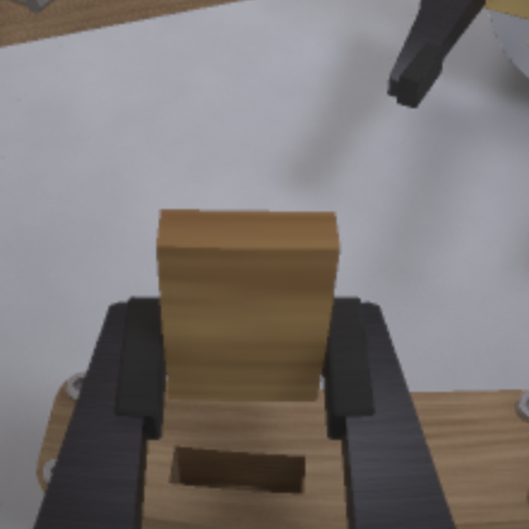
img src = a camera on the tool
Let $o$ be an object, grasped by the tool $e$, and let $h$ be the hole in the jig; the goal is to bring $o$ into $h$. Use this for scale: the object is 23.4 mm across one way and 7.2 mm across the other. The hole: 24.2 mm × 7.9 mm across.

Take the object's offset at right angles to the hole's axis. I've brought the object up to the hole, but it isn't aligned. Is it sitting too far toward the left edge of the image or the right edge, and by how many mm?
The right edge, 1.1 mm

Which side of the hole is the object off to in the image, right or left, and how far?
Right, 1.1 mm

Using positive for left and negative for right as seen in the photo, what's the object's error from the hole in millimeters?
-1.1 mm

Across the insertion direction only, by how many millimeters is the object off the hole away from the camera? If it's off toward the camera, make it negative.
+5.7 mm

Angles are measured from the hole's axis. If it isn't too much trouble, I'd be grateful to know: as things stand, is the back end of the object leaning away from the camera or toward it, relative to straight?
Away

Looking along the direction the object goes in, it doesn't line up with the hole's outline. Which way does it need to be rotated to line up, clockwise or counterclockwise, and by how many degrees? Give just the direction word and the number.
clockwise 5
